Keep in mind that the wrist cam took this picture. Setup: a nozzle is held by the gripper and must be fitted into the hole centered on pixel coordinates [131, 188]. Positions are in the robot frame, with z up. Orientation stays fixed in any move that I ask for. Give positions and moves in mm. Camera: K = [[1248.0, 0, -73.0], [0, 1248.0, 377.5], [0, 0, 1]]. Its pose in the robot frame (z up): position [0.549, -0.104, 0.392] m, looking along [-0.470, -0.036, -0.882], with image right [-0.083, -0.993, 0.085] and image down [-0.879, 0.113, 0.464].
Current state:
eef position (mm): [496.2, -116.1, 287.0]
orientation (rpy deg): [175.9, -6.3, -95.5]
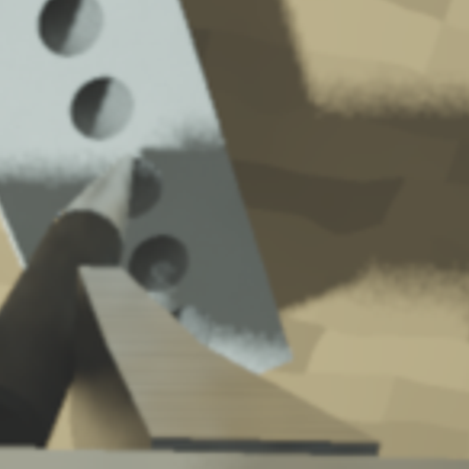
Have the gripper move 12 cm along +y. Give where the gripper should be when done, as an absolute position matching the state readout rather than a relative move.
[496.2, 3.9, 287.0]

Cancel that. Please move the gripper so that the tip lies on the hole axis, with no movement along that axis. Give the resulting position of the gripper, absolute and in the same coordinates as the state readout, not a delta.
[488.0, -118.5, 287.0]
